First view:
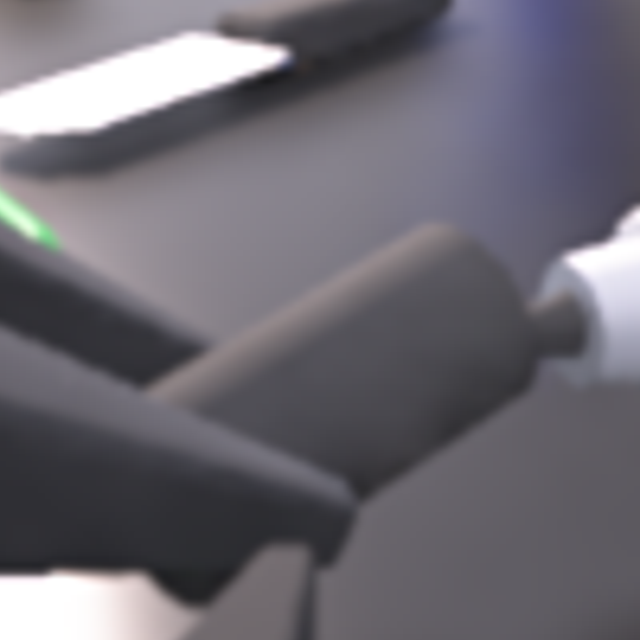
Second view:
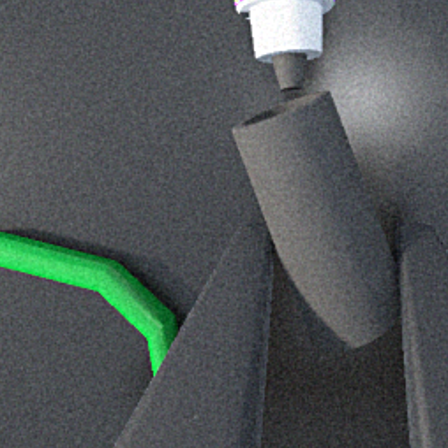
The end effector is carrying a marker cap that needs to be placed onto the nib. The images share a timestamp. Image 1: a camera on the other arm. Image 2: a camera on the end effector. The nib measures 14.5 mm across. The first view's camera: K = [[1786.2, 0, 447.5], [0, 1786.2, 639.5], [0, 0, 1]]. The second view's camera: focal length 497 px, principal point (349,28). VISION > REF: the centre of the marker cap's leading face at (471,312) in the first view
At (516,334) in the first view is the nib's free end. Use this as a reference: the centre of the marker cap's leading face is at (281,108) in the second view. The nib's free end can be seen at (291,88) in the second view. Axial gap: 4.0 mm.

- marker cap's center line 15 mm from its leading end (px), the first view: (361,382)
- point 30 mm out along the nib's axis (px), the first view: (238,388)
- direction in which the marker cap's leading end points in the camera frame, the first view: [0.72, -0.54, 0.44]
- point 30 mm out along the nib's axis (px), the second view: (303,252)
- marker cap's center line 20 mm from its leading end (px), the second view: (318,207)
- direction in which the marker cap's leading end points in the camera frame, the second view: [-0.35, -0.94, 0.00]
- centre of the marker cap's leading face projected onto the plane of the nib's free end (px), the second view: (279,88)
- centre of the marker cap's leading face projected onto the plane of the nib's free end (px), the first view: (506,306)

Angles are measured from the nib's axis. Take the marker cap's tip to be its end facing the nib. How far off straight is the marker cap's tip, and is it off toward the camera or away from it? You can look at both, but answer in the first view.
9°, away from the camera

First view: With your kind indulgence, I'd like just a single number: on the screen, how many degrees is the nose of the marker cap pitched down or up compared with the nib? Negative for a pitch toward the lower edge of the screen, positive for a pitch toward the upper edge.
+18°

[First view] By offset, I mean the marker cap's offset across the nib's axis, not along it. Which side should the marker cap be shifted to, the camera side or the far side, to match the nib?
The camera side, 1.0 mm.

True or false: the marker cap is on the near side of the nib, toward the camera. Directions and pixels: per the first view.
False

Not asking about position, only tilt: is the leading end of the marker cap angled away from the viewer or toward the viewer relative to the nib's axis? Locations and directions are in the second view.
toward

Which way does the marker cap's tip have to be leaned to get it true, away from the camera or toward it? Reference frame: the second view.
Away
